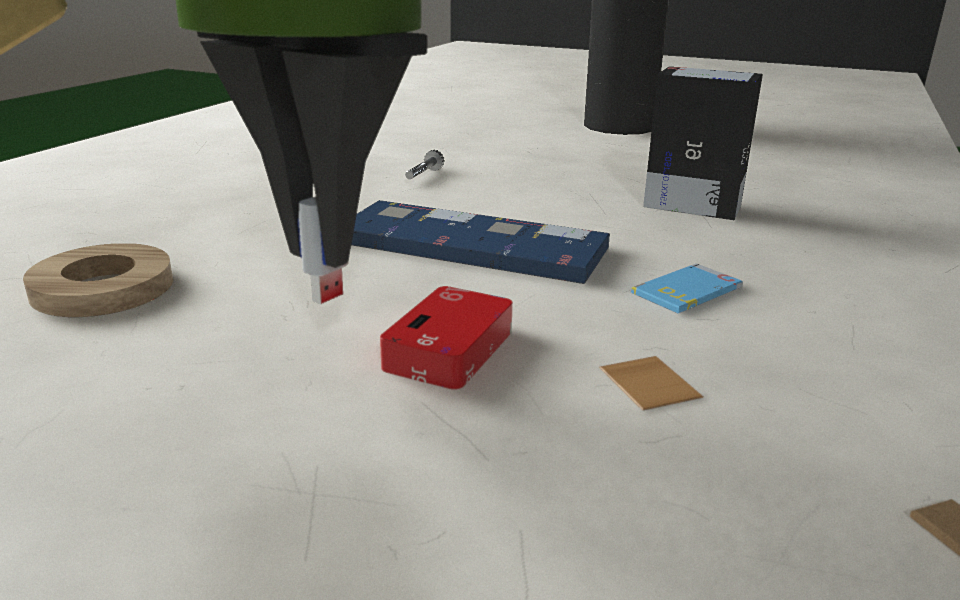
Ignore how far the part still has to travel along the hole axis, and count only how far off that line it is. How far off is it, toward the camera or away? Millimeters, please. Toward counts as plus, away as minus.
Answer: +5.6 mm
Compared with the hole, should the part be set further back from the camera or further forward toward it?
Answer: Further back
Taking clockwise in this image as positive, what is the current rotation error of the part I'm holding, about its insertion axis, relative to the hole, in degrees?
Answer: +11°
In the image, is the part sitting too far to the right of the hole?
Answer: No
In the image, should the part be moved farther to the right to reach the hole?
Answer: Yes
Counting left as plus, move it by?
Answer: -34.0 mm
